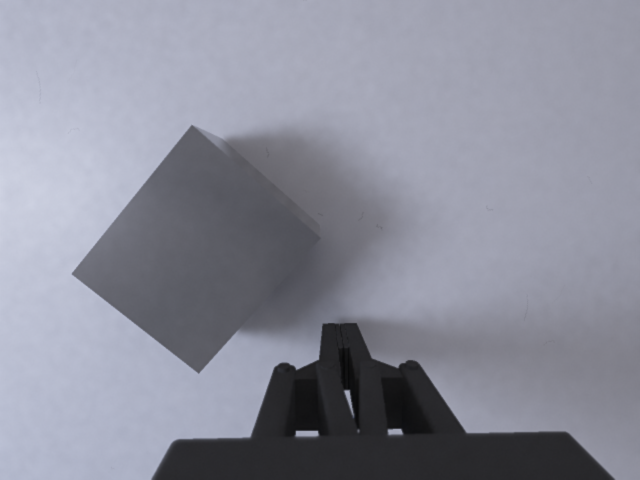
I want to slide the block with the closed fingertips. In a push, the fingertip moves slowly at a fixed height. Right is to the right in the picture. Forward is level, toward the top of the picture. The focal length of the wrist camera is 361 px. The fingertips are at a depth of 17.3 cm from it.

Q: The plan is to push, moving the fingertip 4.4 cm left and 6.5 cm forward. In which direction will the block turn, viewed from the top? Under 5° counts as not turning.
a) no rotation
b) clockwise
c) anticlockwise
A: c

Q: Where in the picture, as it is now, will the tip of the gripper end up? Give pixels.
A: [244, 205]

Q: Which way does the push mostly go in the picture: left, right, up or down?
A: up

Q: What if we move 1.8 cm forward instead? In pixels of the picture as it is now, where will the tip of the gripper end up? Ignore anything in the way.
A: [339, 305]

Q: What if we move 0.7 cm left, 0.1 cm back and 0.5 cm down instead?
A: [325, 340]

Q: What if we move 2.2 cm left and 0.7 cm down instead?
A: [295, 336]

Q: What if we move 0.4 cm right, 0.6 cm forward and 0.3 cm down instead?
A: [347, 328]
